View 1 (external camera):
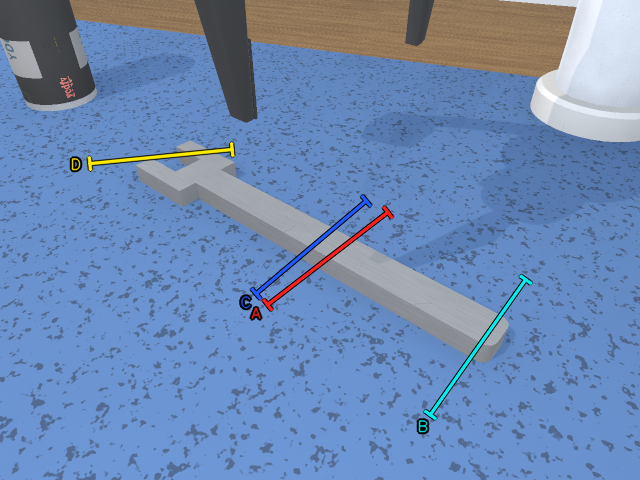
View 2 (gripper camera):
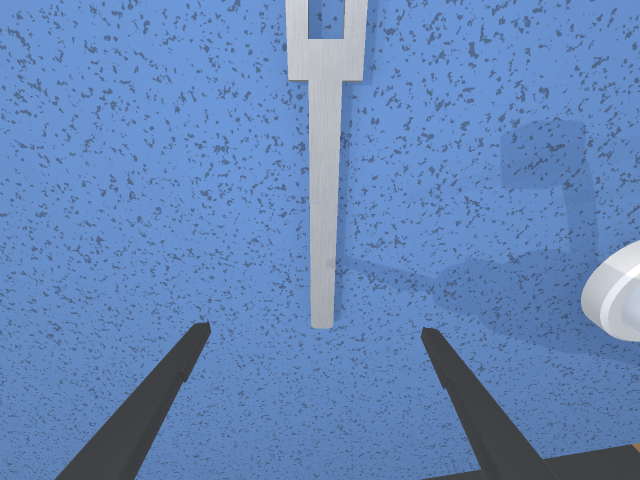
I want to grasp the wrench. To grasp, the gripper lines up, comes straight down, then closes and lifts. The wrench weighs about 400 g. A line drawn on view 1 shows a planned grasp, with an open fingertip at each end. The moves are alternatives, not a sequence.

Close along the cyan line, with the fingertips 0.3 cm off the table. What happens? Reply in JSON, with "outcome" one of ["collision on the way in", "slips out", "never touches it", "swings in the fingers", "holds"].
{"outcome": "swings in the fingers"}

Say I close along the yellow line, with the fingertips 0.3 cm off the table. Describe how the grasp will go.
A finger catches its edge, and pushes it aside.
